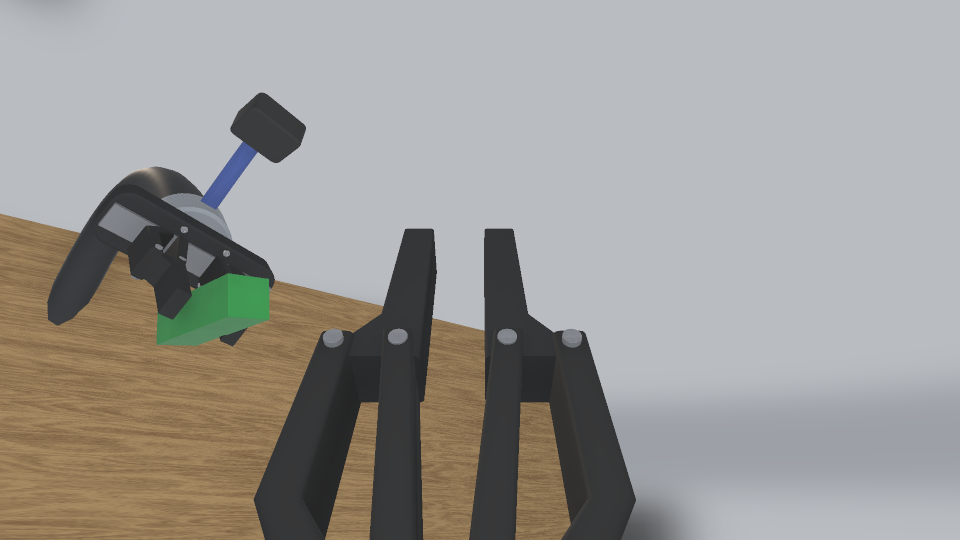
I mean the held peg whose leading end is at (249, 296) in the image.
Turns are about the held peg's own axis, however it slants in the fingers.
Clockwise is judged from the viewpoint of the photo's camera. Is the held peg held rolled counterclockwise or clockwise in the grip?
counterclockwise
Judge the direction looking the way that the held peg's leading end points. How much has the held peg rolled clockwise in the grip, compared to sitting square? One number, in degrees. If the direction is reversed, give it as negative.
22
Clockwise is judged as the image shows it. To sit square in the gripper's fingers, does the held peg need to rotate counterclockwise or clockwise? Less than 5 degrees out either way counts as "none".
clockwise
